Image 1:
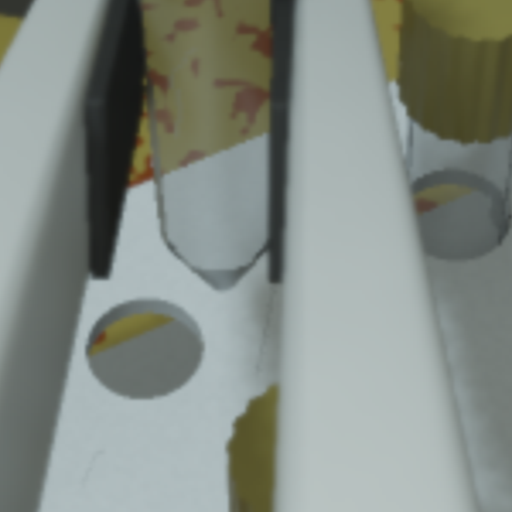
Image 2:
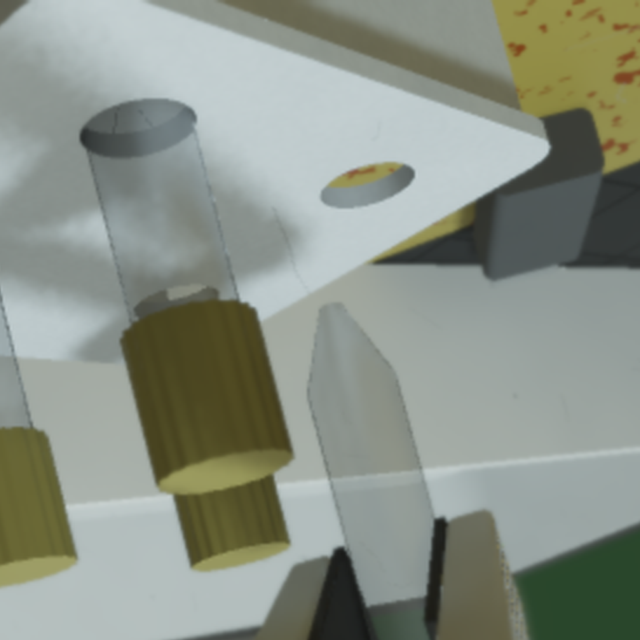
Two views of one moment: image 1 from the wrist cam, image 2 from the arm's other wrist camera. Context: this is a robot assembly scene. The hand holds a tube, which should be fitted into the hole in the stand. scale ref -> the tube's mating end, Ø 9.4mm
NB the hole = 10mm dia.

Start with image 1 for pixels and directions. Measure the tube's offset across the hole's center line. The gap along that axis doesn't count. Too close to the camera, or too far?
Too close.
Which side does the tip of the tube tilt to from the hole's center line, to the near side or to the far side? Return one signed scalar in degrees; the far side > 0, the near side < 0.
+1
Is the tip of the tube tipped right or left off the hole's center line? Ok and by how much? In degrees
0 deg
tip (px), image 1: (222, 279)
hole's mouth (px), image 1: (144, 347)
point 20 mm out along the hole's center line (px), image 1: (130, 209)
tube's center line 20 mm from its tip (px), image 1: (214, 128)
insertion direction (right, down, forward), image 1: [0.02, 0.63, 0.78]
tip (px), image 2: (330, 306)
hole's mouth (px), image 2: (367, 186)
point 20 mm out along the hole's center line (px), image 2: (417, 372)
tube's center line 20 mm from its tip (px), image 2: (380, 494)
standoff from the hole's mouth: 10.8 mm
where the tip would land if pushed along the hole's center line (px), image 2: (304, 206)
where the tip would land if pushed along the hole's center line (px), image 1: (225, 351)
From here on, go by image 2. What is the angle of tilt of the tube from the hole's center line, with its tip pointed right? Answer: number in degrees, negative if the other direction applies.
0
